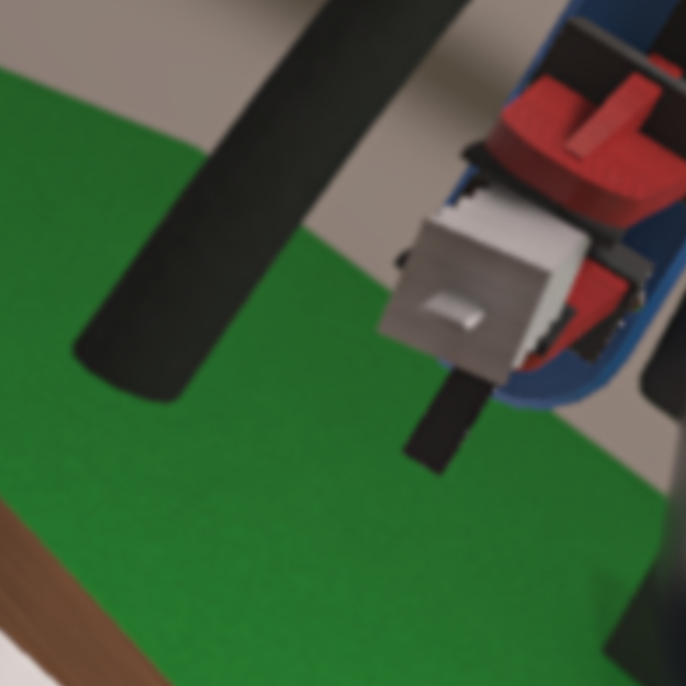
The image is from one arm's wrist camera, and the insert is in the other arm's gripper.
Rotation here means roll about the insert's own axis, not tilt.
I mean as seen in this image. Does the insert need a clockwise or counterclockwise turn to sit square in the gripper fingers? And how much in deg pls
8.6° clockwise
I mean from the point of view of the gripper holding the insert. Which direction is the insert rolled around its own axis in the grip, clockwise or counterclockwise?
Clockwise
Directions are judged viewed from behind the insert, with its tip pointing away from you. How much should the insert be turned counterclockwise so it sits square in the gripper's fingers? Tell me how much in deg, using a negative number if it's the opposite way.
+8.6
